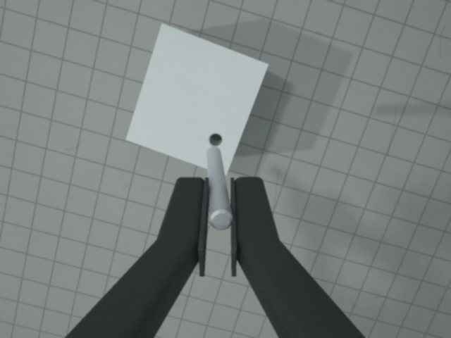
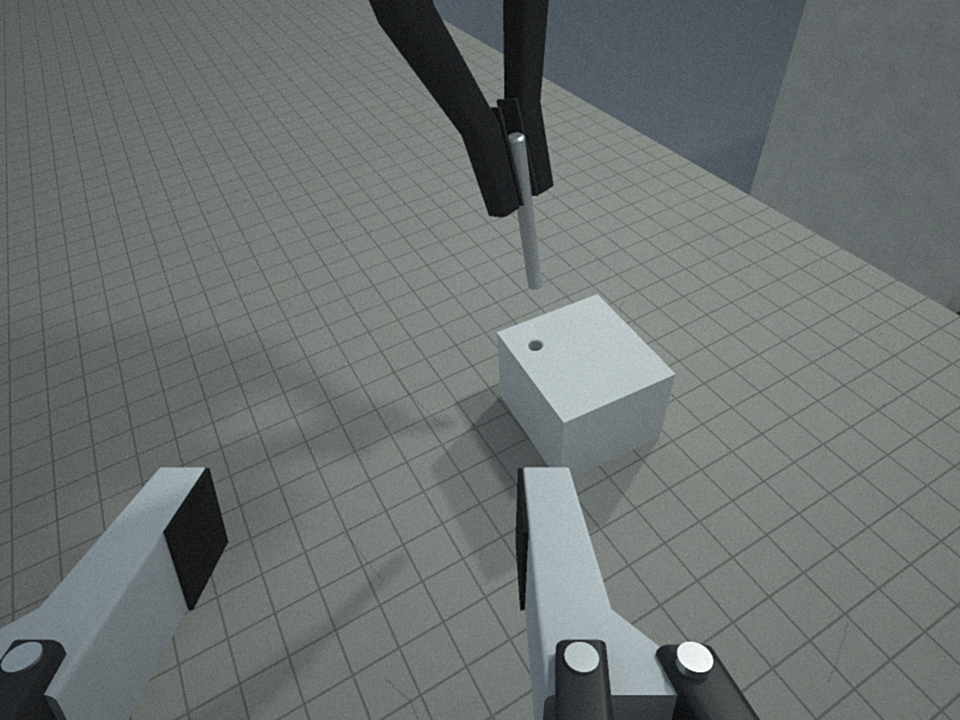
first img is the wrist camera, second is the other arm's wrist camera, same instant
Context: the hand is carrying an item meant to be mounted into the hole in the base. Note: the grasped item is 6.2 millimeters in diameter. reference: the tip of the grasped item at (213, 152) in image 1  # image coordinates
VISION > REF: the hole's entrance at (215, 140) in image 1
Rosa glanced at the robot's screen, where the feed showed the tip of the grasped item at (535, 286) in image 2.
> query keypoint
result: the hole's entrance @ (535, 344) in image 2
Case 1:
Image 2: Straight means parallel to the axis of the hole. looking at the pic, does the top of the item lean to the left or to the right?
left
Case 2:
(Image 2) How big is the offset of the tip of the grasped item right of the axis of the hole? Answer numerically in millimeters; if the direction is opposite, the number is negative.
0
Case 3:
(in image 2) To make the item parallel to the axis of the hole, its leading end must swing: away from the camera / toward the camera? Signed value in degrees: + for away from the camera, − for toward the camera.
1
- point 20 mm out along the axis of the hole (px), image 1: (214, 147)
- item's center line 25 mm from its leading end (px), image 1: (215, 171)
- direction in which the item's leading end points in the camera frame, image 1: [-0.06, -0.32, 0.94]
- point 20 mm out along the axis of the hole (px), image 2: (535, 312)
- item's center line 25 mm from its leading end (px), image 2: (528, 236)
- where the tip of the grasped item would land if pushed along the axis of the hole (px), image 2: (535, 345)
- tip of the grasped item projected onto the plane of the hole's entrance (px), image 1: (215, 139)
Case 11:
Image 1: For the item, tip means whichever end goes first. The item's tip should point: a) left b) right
b
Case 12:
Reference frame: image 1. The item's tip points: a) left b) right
a
